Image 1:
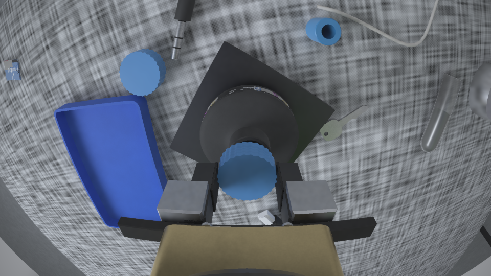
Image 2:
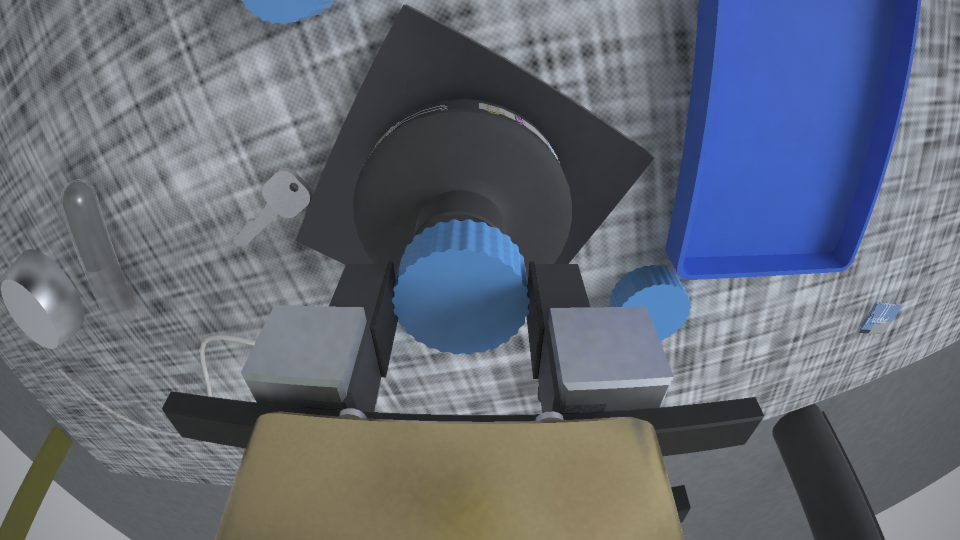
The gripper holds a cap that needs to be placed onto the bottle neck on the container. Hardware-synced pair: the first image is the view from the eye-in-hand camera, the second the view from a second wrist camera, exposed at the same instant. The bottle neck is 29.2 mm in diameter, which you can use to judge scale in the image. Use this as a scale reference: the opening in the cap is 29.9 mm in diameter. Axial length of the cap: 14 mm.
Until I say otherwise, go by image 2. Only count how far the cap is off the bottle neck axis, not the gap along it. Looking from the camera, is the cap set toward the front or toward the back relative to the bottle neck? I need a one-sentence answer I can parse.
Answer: It is set toward the front.

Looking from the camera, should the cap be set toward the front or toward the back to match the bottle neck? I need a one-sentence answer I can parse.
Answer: It should be set toward the back.
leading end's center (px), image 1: (247, 165)
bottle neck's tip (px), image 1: (249, 155)
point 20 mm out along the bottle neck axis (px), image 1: (249, 174)
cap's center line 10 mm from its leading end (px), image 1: (247, 175)
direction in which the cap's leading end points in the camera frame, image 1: [0.00, -0.48, 0.88]
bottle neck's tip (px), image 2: (458, 255)
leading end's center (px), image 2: (462, 274)
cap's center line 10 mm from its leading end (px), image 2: (461, 296)
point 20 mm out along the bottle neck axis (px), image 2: (455, 297)
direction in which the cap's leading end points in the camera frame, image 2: [0.00, -0.57, 0.82]
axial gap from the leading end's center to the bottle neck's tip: 10.4 mm
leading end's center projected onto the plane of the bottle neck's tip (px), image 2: (463, 253)
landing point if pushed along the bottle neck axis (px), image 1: (247, 156)
